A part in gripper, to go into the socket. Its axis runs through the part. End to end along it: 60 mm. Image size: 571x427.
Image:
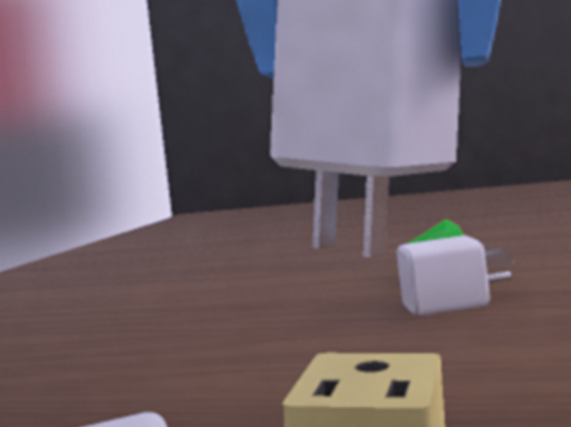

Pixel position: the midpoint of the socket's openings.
(366, 377)
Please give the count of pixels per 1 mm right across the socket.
5.5
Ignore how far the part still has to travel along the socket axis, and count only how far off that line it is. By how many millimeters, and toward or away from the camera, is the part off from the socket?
28.4 mm away from the camera.
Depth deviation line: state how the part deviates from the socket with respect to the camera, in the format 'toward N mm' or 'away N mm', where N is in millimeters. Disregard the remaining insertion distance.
away 28.4 mm
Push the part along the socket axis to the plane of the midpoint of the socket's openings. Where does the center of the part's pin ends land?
(366, 331)
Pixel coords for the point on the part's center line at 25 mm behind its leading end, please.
(366, 133)
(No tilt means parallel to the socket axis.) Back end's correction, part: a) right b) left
b
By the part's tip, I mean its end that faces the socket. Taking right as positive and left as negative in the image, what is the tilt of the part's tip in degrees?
-6°
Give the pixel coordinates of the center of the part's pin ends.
(361, 248)
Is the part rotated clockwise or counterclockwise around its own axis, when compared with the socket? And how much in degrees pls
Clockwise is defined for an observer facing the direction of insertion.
22° clockwise
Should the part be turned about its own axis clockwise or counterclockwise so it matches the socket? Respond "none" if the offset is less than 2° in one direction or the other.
Counterclockwise
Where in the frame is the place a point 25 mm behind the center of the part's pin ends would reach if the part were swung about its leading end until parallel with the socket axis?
(353, 134)
